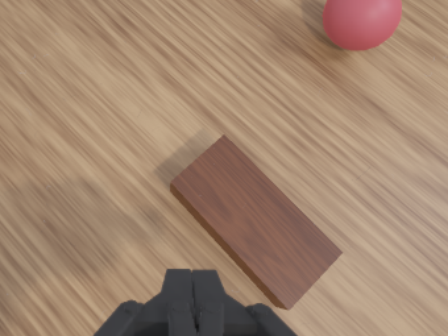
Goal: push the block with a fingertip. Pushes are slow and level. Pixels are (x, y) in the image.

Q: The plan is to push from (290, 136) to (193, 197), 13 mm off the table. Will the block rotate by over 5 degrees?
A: Yes.
